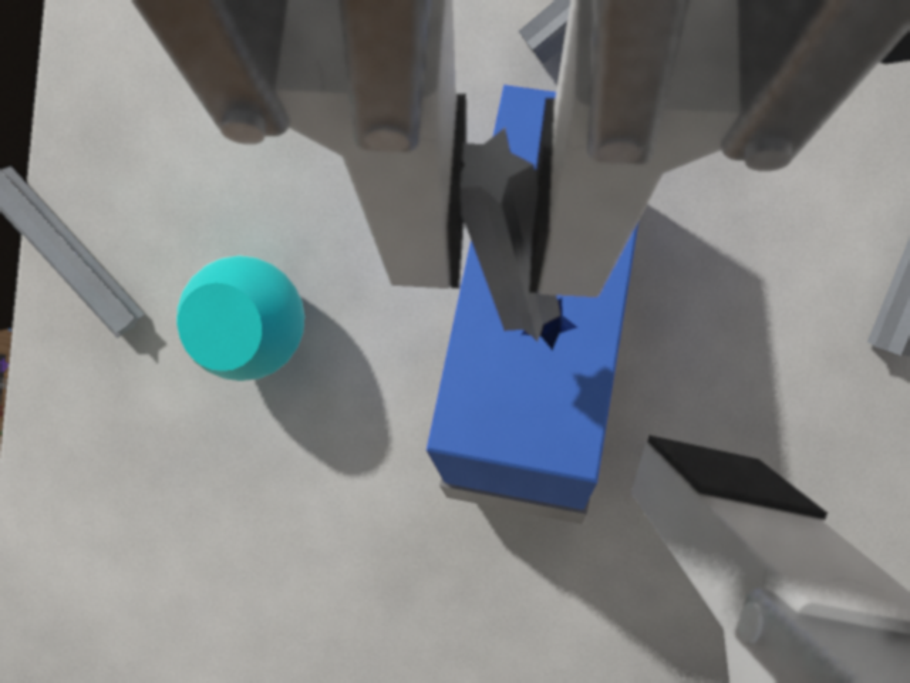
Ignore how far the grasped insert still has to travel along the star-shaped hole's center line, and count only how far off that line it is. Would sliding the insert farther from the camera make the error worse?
No

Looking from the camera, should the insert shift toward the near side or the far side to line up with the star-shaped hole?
Far side

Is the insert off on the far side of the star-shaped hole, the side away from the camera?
No

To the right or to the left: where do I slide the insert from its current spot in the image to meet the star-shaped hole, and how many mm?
To the right, 4 mm

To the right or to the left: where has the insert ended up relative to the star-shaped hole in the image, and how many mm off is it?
To the left, 4 mm

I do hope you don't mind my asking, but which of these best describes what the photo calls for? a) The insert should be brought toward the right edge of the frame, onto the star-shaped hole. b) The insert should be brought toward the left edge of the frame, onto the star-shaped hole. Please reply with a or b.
a

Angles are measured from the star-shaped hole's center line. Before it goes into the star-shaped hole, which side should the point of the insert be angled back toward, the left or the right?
It should be angled back toward the left.

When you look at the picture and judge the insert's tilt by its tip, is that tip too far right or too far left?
The tip is too far right.

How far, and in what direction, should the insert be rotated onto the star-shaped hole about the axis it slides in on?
7.5 degrees clockwise

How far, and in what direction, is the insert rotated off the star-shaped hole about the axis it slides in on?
7.5 degrees counterclockwise

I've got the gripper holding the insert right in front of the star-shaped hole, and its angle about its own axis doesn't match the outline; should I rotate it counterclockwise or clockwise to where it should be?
Rotate it 7.5° clockwise.
